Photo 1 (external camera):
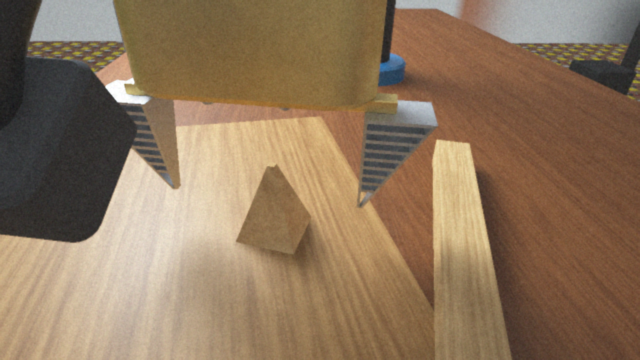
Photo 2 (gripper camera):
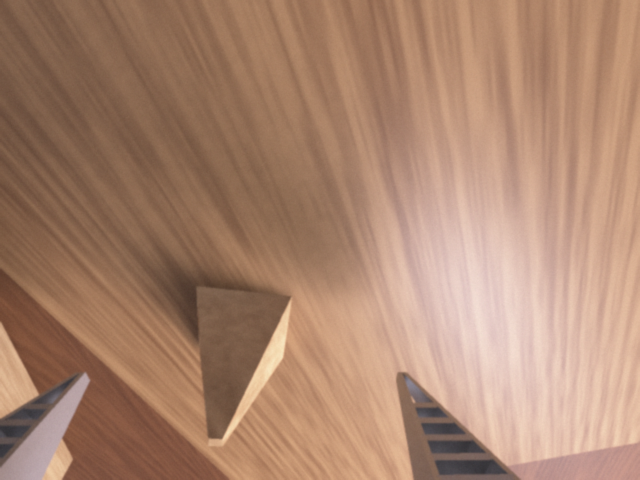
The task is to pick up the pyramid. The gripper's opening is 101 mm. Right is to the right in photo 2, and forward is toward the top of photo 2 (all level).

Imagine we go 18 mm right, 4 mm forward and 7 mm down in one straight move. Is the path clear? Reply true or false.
true
